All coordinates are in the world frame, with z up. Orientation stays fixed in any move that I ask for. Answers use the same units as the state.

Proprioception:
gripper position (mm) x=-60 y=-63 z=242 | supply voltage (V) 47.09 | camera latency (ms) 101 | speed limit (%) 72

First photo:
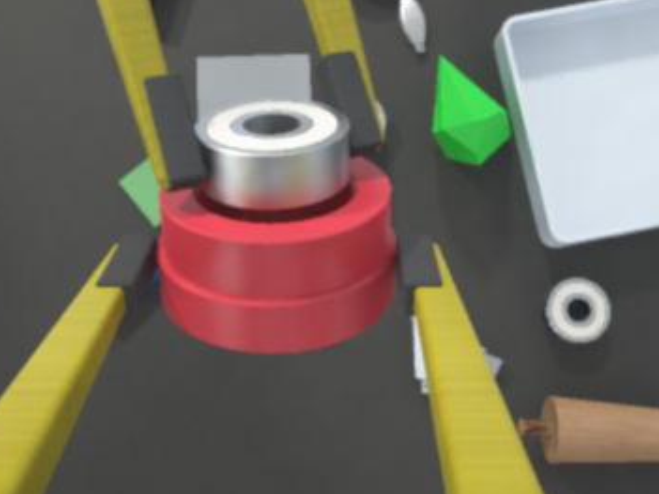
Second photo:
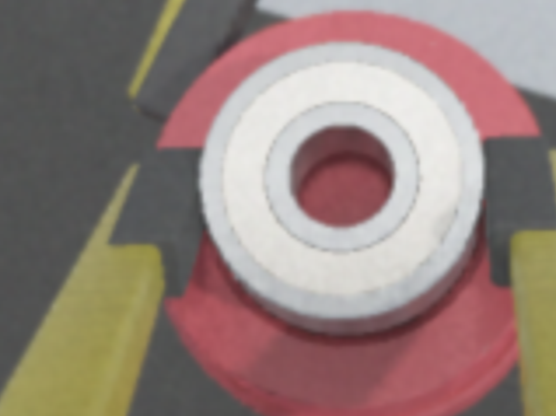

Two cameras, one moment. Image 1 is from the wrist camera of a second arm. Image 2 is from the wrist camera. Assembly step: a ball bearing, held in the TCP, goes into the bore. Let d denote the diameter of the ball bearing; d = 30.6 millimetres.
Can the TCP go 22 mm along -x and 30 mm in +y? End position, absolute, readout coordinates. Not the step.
x=-82 y=-33 z=242
